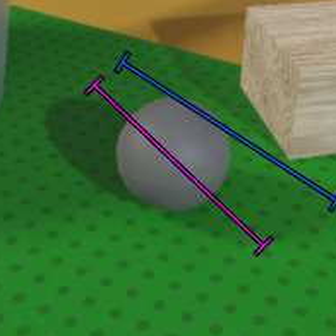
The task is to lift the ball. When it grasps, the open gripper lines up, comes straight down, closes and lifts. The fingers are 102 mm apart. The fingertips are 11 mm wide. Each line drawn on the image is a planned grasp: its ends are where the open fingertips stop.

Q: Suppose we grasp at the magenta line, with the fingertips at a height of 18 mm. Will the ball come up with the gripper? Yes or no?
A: Yes
